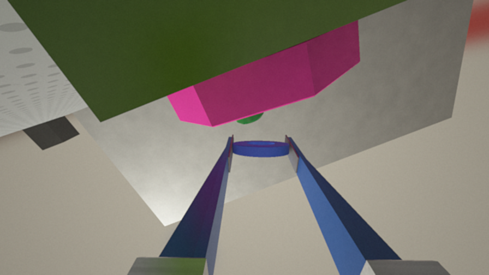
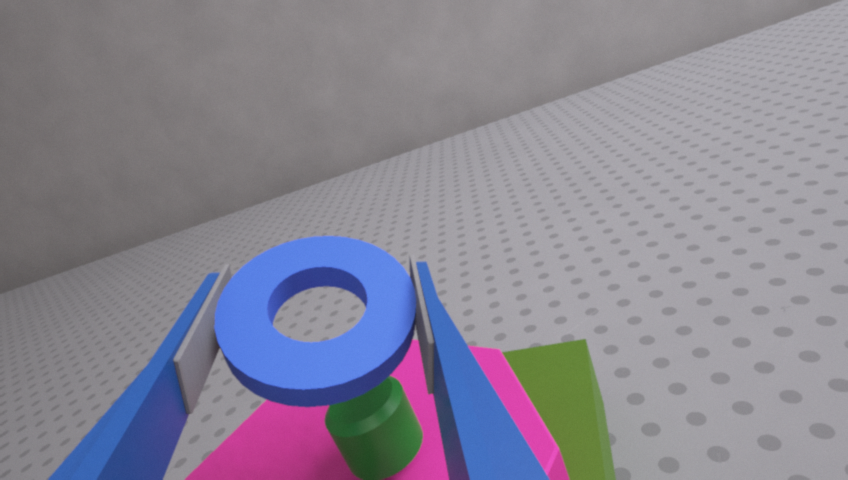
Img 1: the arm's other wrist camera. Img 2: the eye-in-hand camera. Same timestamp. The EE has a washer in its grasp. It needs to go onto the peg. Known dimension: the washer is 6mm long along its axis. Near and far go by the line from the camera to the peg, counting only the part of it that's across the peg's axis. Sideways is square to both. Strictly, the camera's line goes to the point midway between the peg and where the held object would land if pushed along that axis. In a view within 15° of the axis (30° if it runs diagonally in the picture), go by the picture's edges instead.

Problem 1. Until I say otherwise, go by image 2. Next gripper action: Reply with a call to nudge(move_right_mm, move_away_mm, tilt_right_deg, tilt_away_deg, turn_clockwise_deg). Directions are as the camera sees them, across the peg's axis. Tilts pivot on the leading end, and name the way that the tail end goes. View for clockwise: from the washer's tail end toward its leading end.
nudge(0.0, -1.7, -11, 27, 0)
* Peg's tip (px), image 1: (250, 118)
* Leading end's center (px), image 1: (260, 143)
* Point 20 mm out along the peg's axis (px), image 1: (260, 145)
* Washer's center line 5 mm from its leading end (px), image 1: (260, 150)
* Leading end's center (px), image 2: (321, 321)
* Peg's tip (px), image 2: (360, 397)
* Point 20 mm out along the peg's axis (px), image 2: (321, 321)
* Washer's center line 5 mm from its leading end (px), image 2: (318, 305)
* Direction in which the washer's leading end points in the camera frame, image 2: [-0.03, 0.74, 0.67]
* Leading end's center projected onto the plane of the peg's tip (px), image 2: (358, 393)
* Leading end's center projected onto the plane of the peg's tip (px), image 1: (251, 117)
